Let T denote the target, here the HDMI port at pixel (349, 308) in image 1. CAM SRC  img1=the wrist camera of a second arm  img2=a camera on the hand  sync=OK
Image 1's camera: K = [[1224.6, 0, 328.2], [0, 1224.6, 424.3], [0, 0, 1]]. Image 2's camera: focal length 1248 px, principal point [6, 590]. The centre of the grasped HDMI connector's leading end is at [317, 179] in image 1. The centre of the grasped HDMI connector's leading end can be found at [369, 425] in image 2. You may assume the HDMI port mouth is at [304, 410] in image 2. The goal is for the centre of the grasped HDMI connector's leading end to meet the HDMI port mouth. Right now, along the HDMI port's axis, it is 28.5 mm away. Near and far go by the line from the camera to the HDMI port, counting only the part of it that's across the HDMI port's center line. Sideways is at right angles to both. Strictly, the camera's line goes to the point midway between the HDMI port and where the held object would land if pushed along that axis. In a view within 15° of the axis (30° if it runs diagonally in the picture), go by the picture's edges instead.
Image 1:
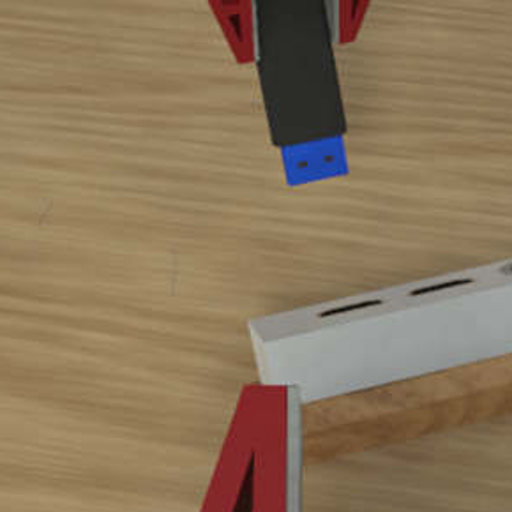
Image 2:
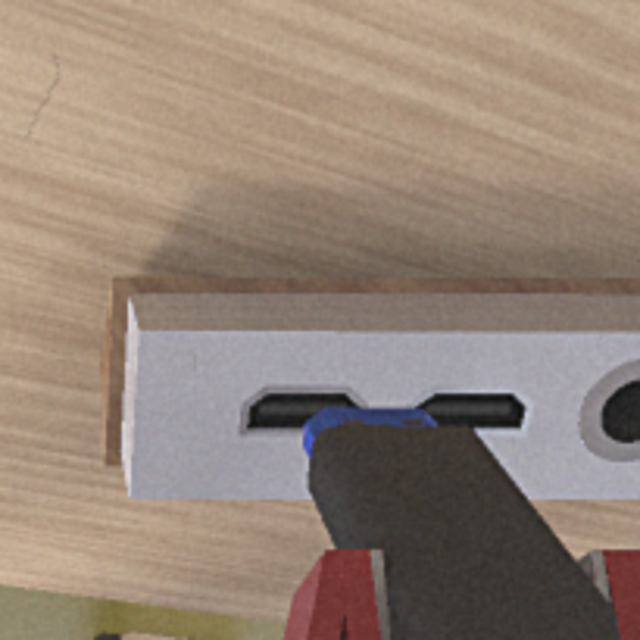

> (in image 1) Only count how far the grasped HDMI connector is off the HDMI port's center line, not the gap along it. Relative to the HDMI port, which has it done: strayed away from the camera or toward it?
away
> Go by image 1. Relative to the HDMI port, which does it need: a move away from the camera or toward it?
toward
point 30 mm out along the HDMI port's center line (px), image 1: [325, 177]
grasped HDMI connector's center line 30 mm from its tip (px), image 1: [292, 44]
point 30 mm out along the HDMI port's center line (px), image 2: [358, 517]
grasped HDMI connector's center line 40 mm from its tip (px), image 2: [491, 626]
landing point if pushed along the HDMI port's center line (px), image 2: [314, 334]
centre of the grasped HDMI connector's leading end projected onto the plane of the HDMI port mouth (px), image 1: [340, 299]
